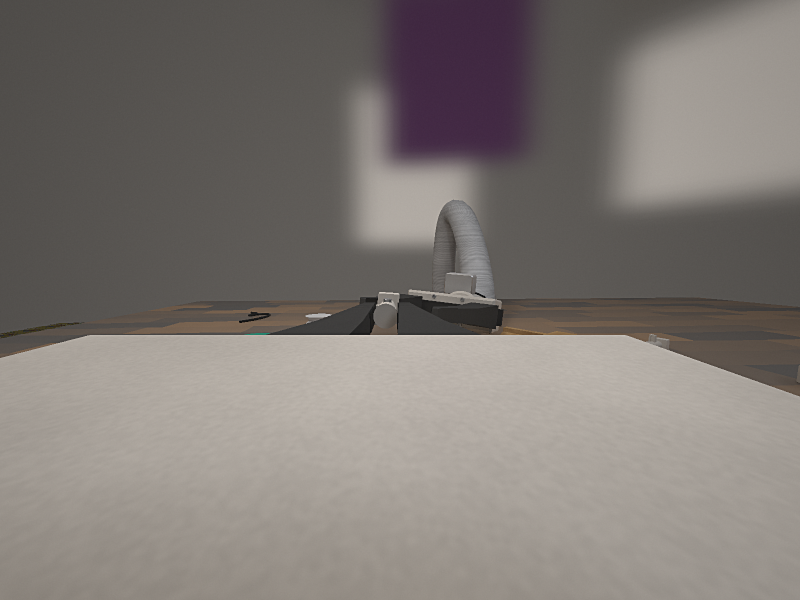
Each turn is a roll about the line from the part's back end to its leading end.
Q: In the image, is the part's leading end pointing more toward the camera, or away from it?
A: Away
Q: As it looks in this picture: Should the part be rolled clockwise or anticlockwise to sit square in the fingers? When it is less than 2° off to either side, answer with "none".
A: Anticlockwise
